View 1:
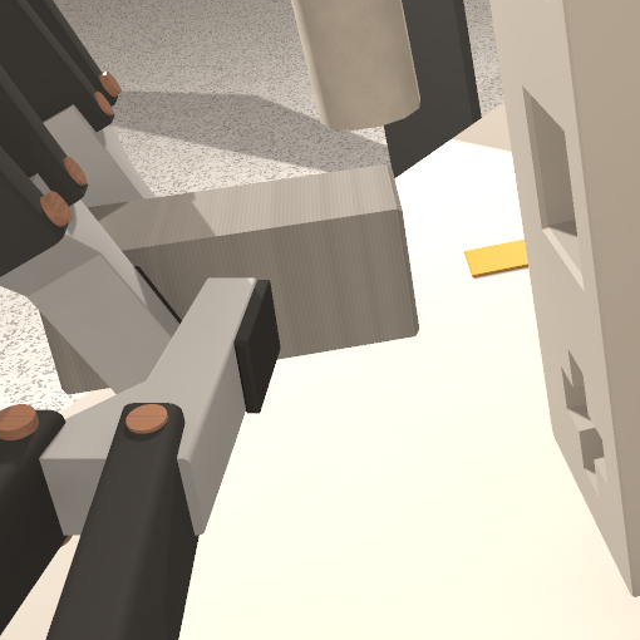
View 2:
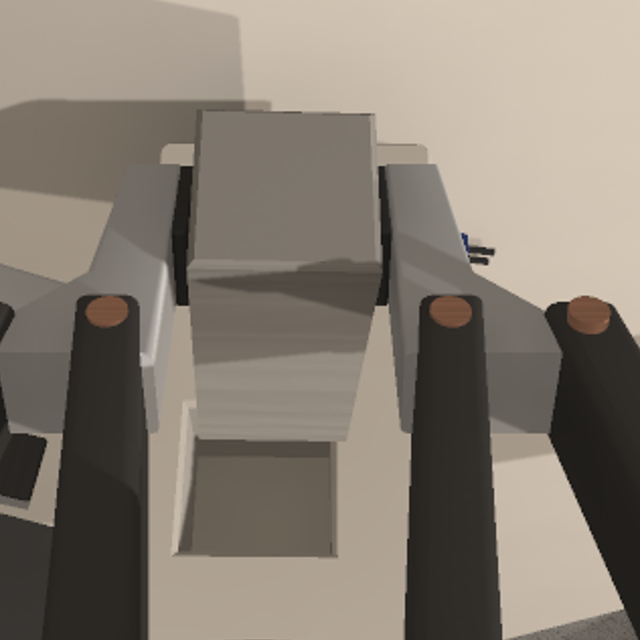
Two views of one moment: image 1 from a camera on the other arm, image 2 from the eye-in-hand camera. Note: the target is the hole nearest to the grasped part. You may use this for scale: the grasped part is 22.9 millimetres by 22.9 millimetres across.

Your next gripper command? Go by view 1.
Tilt the grasped part's rear end 3.5° toward the bottom of the picture, pivoting on its leading end. Shift the grasped part 5 mm toward the top of the picture and 6 mm toward the viewer. Then slide it straight in.
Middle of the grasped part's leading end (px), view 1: (405, 246)
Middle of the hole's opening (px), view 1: (552, 185)
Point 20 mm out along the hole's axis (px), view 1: (437, 209)
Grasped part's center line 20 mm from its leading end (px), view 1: (287, 265)
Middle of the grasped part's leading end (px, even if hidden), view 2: (273, 373)
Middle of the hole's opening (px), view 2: (257, 475)
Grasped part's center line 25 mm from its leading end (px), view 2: (278, 303)
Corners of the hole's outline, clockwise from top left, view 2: (187, 405), (331, 406), (331, 551), (177, 550)
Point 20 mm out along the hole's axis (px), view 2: (252, 429)
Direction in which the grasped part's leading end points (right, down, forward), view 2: [-0.04, 0.57, 0.82]
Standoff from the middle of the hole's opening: 26 mm
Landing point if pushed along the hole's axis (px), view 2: (277, 438)
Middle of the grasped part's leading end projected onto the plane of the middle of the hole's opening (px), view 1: (551, 214)
